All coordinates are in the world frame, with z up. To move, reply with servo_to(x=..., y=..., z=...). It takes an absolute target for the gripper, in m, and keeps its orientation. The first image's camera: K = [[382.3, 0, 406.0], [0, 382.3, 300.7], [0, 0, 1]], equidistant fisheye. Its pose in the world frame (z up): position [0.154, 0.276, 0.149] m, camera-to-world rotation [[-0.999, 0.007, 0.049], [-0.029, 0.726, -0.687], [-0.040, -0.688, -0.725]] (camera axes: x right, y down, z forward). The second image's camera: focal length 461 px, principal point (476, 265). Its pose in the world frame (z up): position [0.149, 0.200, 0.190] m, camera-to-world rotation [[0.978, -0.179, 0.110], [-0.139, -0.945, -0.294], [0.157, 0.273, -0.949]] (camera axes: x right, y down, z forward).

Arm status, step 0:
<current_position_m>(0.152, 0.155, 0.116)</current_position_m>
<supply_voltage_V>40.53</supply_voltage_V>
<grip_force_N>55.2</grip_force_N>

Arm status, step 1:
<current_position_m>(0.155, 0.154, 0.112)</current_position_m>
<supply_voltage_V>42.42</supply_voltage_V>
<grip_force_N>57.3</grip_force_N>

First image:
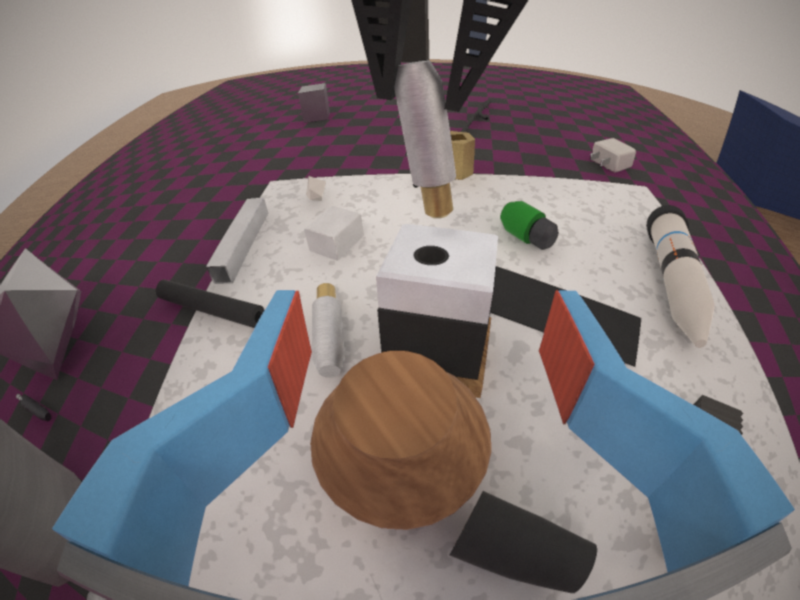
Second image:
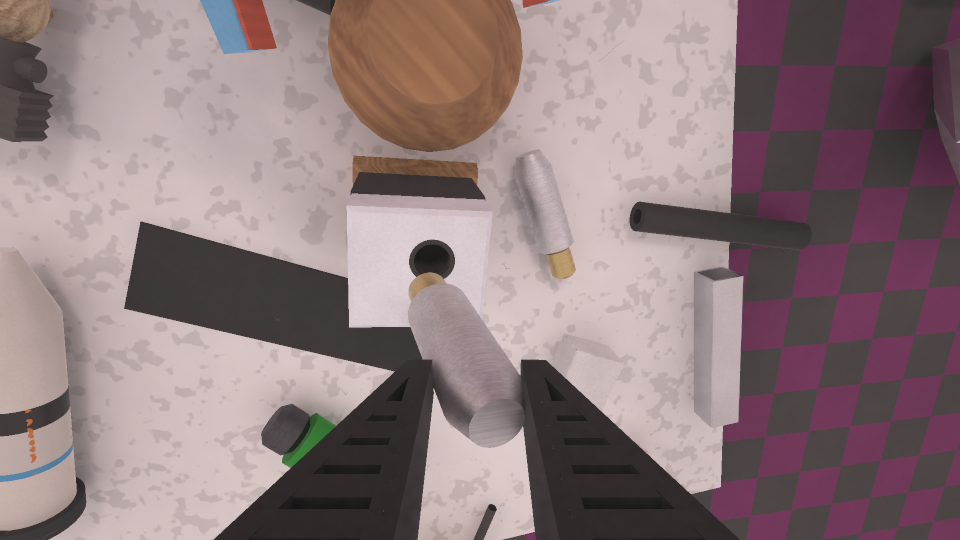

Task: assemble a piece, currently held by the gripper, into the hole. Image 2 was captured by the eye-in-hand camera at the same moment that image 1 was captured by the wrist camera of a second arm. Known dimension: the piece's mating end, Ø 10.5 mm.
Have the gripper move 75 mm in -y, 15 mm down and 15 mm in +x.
servo_to(x=0.170, y=0.079, z=0.097)
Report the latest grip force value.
57.3 N
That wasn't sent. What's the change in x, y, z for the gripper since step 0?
(0.003, -0.001, -0.004)
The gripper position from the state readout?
(0.155, 0.154, 0.112)
